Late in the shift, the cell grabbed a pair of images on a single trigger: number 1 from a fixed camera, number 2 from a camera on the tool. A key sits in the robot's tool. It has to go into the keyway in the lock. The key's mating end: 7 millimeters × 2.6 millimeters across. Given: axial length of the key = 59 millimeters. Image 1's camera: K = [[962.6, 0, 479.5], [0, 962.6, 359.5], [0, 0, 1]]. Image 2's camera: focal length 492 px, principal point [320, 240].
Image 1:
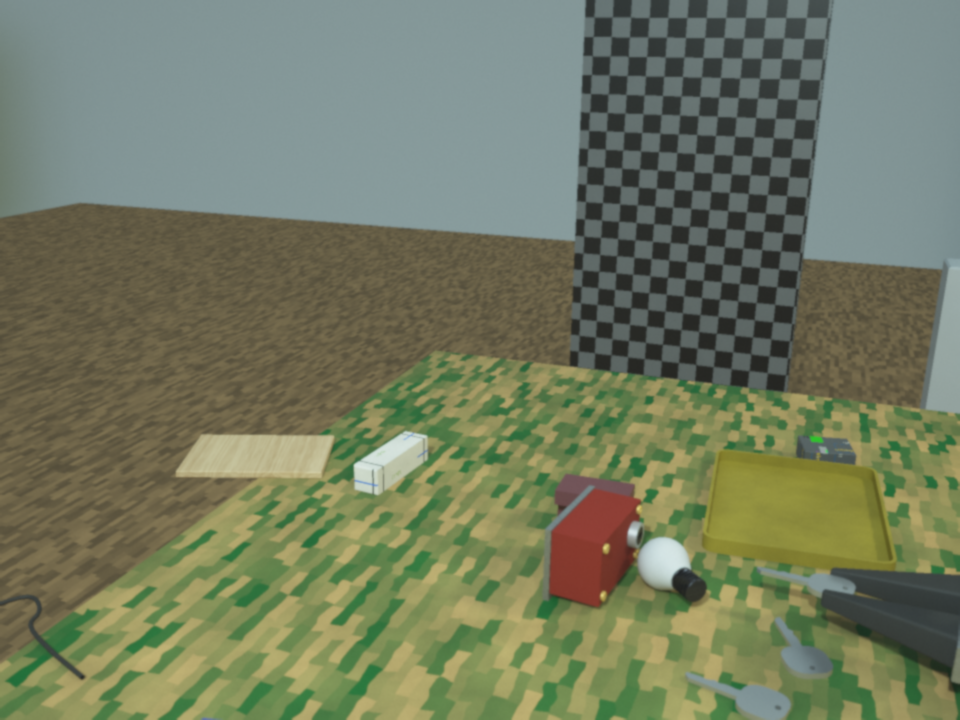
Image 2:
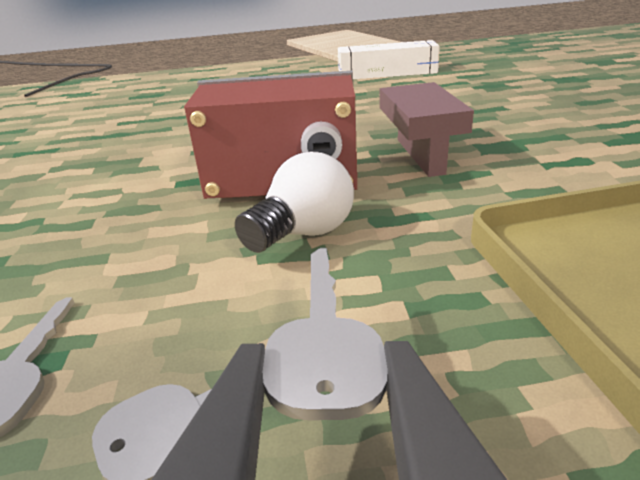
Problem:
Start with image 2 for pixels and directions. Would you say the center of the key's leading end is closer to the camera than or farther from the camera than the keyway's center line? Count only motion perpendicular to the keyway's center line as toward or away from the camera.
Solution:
farther

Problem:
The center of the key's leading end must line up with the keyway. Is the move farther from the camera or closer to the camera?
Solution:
closer

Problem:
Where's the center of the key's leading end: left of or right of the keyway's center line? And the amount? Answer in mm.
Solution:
0.3 mm left

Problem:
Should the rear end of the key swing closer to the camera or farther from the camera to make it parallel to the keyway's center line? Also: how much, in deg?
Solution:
0 degrees

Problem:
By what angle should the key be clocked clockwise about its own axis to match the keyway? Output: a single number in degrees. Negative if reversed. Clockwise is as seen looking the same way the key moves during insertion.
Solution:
-3

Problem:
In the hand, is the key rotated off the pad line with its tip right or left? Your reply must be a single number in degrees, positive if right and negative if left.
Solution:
0
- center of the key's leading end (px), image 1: [757, 569]
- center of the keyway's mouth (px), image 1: [639, 535]
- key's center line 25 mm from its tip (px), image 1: [796, 578]
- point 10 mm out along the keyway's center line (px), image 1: [653, 539]
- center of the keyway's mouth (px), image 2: [321, 145]
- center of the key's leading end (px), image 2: [322, 252]
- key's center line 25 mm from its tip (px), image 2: [323, 305]
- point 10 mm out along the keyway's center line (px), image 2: [321, 154]
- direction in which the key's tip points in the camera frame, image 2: [-0.01, -0.54, 0.84]
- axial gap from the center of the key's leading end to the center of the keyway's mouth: 79.8 mm
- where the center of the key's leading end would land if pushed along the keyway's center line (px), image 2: [321, 151]
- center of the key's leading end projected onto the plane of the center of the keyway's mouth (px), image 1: [639, 539]

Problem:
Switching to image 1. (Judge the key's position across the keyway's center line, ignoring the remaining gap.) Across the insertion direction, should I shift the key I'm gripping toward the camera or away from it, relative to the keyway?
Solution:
I should shift it toward the camera.

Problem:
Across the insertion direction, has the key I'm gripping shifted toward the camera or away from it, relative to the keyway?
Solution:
It has shifted away from the camera.
